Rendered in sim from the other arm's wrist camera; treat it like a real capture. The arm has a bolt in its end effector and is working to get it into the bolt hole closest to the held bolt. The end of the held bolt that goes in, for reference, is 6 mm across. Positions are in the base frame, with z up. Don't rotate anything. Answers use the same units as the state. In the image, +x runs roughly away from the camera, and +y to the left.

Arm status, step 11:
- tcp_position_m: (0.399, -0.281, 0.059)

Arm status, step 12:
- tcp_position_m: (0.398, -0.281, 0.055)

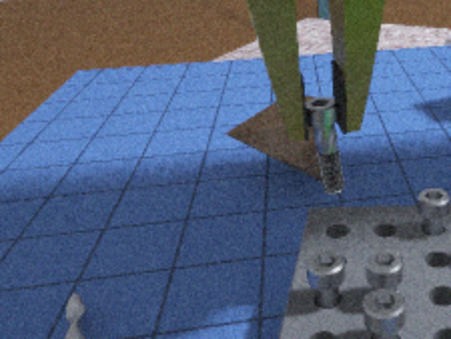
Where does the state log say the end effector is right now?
(0.398, -0.281, 0.055)
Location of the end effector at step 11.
(0.399, -0.281, 0.059)
